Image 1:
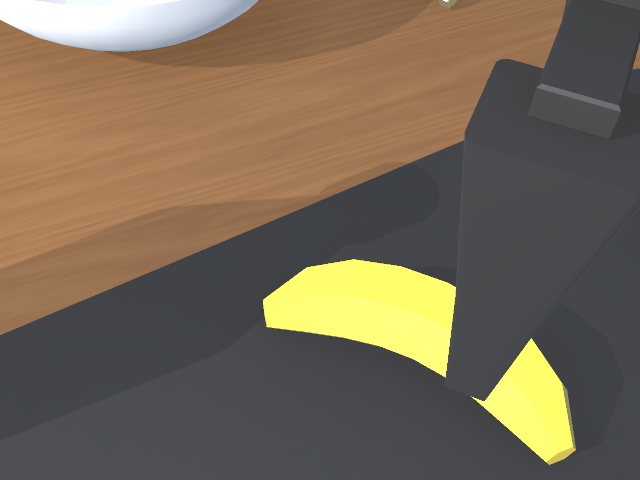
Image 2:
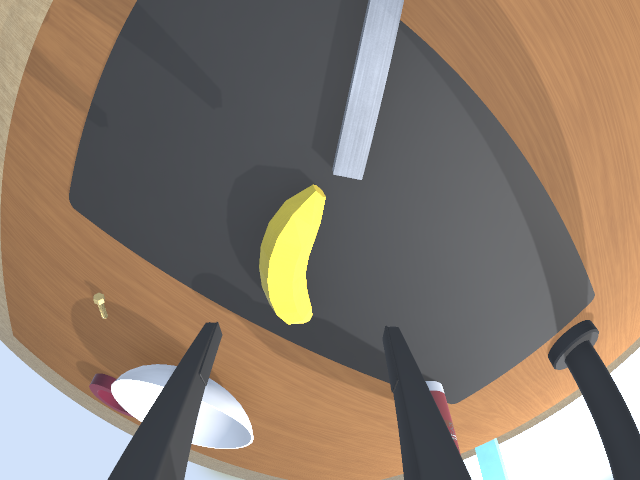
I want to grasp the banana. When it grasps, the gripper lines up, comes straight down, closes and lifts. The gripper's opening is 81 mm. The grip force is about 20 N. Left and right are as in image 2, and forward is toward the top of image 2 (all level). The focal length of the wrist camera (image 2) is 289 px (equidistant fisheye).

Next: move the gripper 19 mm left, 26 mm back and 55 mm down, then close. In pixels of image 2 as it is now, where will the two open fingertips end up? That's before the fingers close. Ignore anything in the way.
[224, 294] and [338, 297]

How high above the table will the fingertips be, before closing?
36 mm

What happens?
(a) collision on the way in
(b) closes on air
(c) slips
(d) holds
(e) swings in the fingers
b
